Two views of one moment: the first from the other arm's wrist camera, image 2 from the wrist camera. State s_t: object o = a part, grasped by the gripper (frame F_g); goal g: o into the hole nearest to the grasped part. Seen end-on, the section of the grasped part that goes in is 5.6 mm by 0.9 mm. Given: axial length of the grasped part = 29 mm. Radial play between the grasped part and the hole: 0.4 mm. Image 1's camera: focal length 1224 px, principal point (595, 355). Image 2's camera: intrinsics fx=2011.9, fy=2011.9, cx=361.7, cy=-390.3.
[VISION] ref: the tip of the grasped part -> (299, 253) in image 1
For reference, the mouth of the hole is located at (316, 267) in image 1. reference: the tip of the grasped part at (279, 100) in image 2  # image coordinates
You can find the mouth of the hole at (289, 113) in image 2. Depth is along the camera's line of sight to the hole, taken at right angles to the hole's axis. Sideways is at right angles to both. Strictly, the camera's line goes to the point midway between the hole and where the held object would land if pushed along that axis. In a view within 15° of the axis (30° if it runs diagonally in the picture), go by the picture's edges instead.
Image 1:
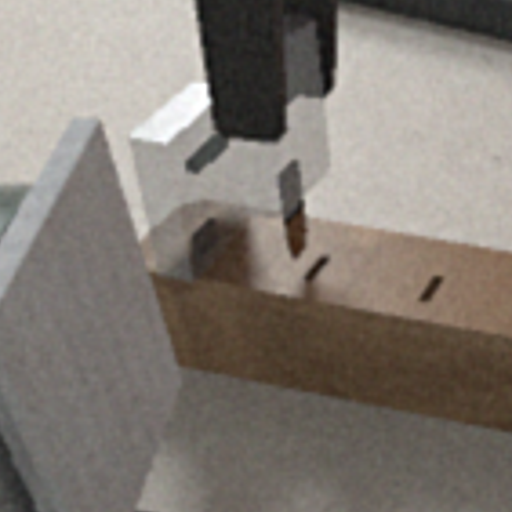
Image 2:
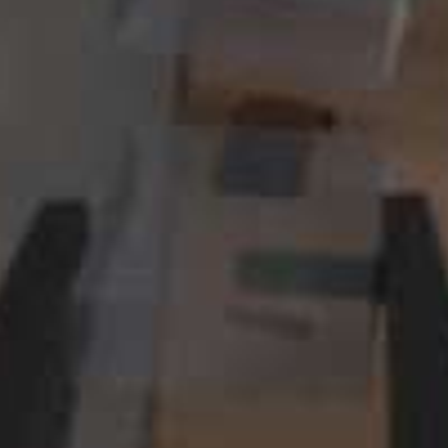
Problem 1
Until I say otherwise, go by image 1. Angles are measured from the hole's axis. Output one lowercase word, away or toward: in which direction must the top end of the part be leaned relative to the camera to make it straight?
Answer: toward
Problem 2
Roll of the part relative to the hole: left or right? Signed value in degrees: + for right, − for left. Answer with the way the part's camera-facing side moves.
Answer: 4.6
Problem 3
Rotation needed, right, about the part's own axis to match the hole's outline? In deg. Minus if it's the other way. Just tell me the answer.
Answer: -4.6
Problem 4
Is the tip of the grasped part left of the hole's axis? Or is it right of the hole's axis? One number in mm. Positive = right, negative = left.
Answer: -2.0
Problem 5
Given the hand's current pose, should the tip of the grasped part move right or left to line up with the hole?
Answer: right
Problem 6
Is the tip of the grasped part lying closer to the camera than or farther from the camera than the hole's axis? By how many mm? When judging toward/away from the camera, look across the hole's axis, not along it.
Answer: 0.5 mm farther
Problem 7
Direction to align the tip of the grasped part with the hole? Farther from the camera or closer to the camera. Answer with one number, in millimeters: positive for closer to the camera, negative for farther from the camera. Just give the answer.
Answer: 0.5
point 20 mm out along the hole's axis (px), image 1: (299, 132)
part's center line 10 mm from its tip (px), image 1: (290, 184)
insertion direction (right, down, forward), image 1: [-0.03, 0.79, 0.61]
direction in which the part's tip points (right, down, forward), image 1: [-0.01, 0.84, 0.54]
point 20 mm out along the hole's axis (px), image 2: (223, 279)
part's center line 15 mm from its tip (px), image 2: (251, 214)
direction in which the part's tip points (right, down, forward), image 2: [0.07, -0.21, 0.98]
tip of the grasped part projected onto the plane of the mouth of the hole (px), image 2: (285, 85)
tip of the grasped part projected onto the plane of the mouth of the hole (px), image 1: (301, 267)
